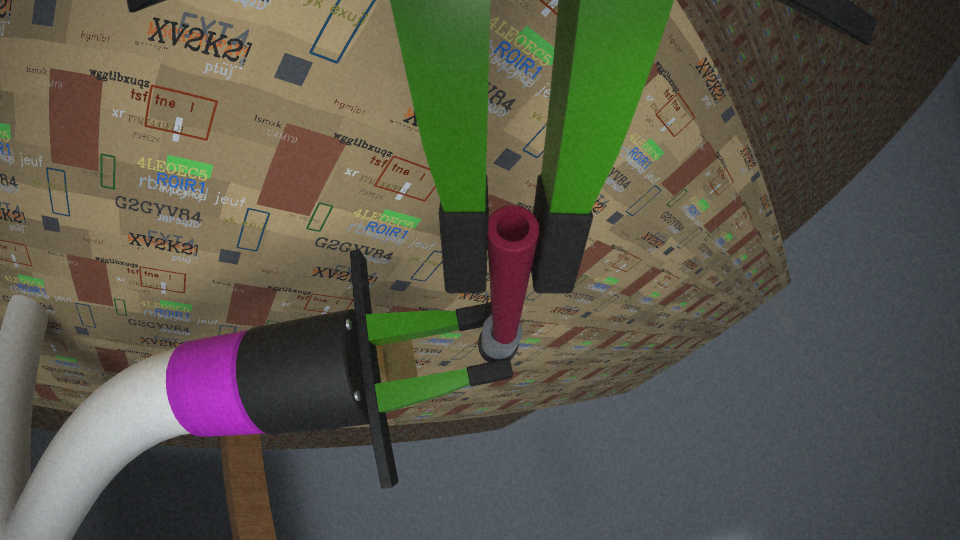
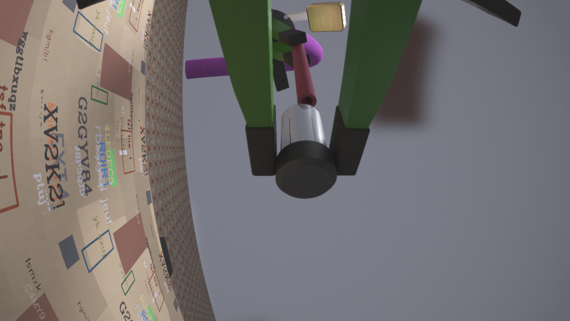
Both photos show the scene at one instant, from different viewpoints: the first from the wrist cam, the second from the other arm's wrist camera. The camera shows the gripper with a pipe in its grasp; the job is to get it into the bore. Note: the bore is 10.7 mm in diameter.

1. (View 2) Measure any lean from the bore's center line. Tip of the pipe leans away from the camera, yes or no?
Yes
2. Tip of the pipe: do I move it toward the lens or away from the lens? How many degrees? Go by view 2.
Toward the lens, 3°
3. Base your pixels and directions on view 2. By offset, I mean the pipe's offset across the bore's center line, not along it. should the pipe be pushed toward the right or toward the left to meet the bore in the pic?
toward the left
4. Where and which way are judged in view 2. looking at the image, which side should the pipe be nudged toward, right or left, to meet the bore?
left
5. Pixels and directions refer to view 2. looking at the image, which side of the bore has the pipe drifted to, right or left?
right
